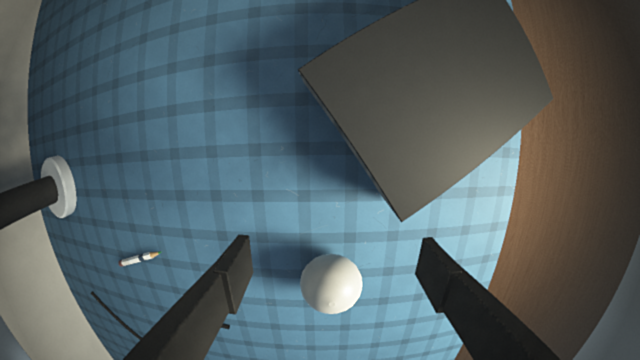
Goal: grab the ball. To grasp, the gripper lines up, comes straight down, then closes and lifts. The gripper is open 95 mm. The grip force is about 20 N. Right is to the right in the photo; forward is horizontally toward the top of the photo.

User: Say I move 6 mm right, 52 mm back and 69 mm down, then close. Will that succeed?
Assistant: Yes

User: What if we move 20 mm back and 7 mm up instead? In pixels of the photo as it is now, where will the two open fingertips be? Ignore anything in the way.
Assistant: [252, 289] and [416, 290]

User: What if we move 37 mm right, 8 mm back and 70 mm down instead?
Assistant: [318, 220] and [427, 220]

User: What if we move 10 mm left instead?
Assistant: [234, 254] and [401, 258]

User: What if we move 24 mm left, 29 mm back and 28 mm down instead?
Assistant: [234, 266] and [366, 272]
